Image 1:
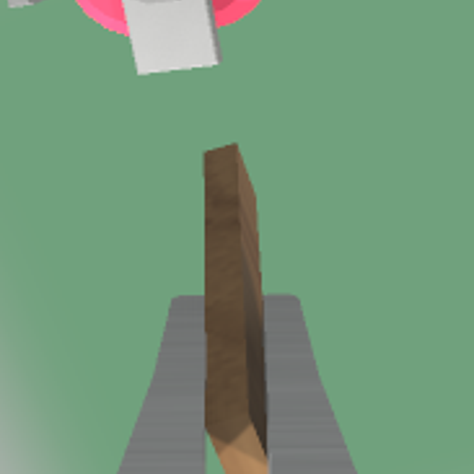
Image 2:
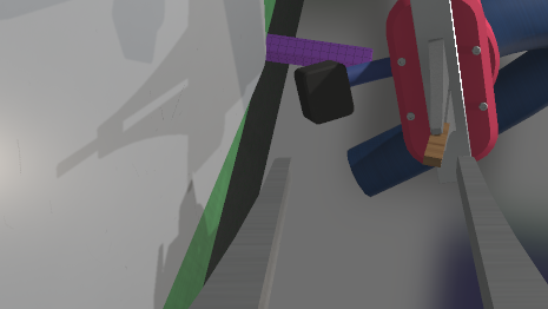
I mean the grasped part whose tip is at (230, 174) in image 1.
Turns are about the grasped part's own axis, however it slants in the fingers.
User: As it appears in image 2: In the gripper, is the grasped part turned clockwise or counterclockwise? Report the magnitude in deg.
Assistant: 17° clockwise
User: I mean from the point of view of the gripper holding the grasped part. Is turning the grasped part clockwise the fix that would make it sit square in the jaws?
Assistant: yes
